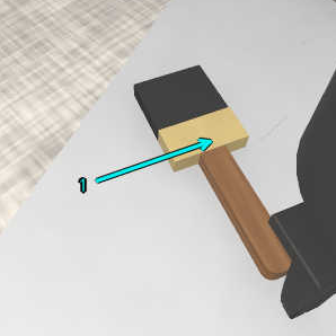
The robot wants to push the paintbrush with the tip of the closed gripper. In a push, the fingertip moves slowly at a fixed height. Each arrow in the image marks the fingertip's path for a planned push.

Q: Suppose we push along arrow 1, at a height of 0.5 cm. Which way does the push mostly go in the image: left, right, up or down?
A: right

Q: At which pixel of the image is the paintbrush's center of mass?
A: (204, 143)

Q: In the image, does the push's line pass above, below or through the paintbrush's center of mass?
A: Through it

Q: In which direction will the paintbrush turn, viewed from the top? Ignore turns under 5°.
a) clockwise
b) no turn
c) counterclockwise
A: b
